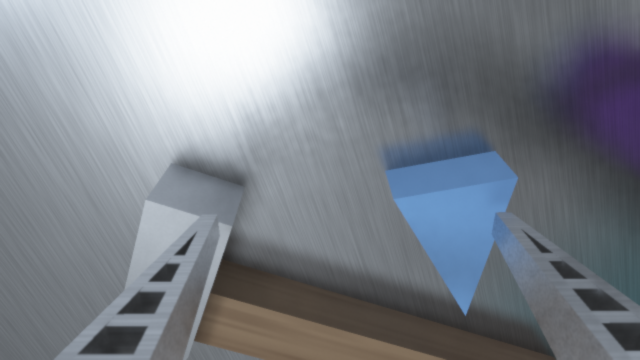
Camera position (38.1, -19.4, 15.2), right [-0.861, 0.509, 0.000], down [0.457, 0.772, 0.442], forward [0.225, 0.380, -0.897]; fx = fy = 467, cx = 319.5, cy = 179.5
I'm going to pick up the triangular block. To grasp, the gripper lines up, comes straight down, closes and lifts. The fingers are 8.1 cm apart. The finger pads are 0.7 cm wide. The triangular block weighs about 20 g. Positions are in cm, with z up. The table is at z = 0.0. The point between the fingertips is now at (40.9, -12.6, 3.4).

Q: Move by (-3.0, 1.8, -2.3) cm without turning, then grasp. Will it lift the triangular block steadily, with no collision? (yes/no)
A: yes
